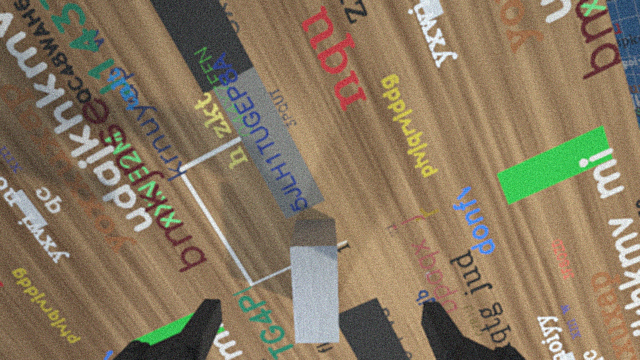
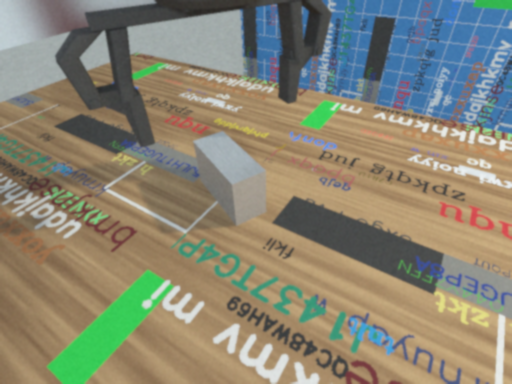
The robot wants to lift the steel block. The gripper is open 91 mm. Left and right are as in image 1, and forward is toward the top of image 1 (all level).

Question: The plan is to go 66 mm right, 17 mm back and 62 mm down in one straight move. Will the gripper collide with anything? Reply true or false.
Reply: true
